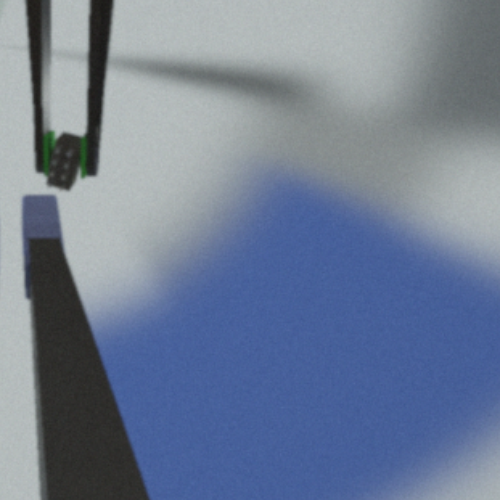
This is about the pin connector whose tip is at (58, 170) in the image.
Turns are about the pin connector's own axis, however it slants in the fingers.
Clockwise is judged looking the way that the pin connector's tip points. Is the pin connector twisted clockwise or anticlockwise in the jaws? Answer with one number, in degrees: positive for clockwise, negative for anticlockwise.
-13
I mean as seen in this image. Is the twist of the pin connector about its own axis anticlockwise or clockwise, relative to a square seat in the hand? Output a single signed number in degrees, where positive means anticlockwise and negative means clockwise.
-13
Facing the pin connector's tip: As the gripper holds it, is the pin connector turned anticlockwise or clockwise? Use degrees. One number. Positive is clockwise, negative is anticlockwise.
13
